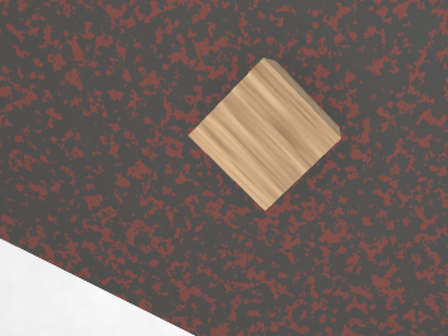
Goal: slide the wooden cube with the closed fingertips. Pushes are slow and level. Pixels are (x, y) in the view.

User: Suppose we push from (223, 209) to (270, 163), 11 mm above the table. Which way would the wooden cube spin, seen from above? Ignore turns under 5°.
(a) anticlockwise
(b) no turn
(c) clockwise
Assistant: a
